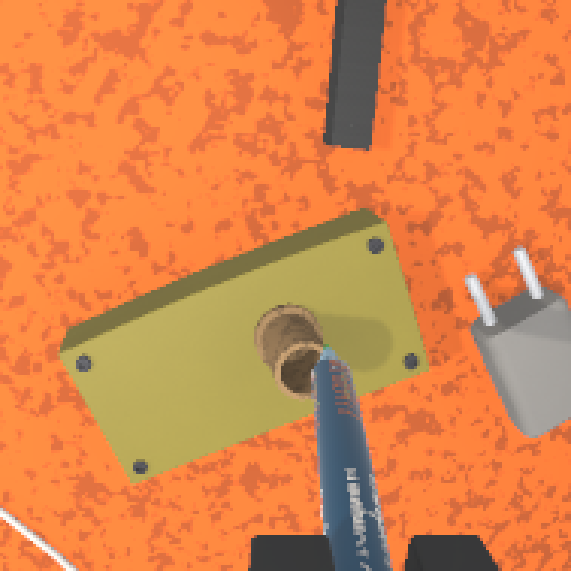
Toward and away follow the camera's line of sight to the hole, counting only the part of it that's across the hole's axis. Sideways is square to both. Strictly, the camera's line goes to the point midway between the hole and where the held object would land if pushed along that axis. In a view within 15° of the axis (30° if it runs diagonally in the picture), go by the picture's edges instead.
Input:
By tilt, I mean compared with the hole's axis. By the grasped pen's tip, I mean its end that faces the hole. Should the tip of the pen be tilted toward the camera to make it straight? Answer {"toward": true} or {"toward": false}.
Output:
{"toward": true}
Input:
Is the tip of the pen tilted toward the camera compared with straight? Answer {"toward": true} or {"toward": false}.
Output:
{"toward": false}
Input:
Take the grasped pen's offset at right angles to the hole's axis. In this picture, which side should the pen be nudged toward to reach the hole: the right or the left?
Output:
It should be nudged toward the left.
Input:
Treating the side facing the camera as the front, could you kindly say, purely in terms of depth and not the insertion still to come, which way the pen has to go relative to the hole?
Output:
Toward the back
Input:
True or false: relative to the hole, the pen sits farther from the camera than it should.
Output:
False
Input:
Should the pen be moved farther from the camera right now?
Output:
Yes
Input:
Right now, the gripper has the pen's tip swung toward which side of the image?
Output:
Right
